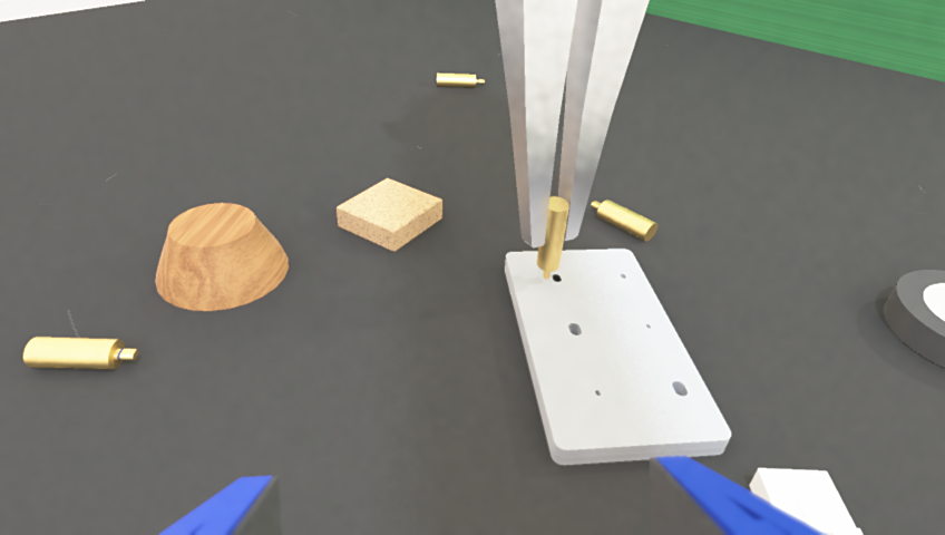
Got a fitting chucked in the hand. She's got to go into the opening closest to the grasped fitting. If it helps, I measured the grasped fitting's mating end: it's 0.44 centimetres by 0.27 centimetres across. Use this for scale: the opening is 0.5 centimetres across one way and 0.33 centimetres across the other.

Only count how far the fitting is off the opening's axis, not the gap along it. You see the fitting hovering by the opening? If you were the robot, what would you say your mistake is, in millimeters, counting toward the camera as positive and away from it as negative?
+2.4 mm
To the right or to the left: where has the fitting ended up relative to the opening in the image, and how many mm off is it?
To the left, 4.6 mm
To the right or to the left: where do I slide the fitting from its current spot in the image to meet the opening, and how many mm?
To the right, 4.6 mm
